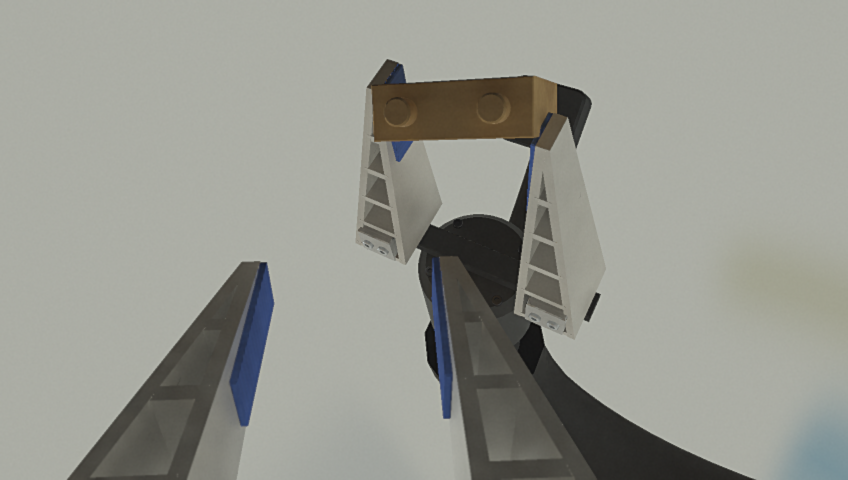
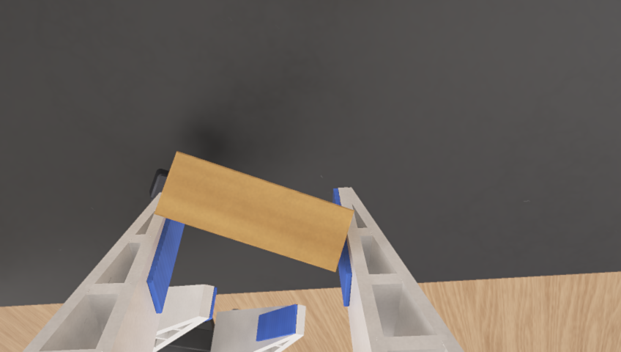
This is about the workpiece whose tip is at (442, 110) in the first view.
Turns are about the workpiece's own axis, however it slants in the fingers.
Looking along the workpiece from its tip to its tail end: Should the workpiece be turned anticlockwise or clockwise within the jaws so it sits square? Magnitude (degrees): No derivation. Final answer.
19.6° clockwise

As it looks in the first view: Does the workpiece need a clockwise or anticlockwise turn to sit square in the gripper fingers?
clockwise

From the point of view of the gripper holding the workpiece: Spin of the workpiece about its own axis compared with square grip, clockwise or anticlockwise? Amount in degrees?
19.6° clockwise

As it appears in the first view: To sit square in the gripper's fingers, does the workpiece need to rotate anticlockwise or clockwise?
clockwise
